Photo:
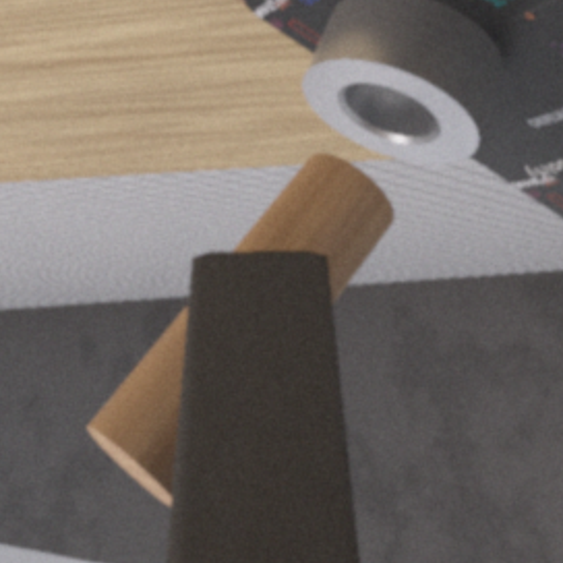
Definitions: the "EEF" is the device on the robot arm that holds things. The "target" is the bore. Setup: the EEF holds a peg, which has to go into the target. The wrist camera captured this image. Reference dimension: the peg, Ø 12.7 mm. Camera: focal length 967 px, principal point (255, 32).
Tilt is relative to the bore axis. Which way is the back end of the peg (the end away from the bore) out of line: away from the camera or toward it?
Toward it
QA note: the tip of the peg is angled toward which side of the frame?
Right
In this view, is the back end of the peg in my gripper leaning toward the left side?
Yes
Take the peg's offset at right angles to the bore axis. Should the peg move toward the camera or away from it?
away
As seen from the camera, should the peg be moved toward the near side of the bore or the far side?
far
